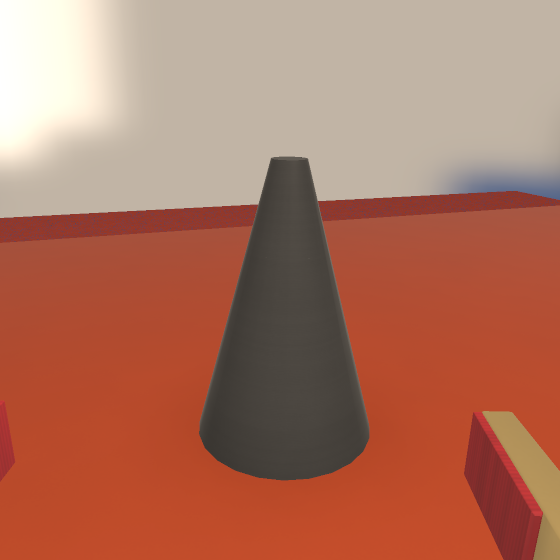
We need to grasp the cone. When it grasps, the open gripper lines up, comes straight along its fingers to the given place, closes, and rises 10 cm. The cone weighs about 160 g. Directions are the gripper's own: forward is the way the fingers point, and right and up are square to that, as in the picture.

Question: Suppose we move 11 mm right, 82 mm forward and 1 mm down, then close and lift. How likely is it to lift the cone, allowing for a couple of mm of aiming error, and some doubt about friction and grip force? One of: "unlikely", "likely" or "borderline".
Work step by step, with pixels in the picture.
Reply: Open fingertips: [158, 300] and [427, 306]
Their height above the table: 61 mm
Way in: clear.
The fingers overlap it by 5 mm from their tips.
They meet a corner or a slope.
That's too steep for friction to hold.
Answer: unlikely

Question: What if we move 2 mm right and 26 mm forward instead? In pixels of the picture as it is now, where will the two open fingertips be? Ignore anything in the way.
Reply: [68, 372] and [443, 381]
